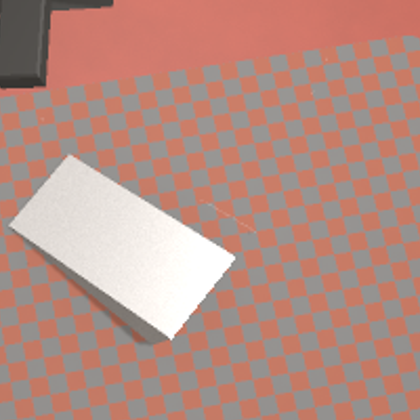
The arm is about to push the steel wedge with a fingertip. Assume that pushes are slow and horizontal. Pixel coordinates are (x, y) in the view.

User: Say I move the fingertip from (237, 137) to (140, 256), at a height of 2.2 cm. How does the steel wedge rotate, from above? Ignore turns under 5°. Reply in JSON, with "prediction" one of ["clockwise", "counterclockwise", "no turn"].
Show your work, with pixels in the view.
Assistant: In the view, it goes mostly down.
The center of mass is at (135, 260). Projected to the push's height, it's at (139, 257).
The push's line passes through the center of mass.
Pushing down, through the center of mass, slides it with almost no turn.
Answer: {"prediction": "no turn"}
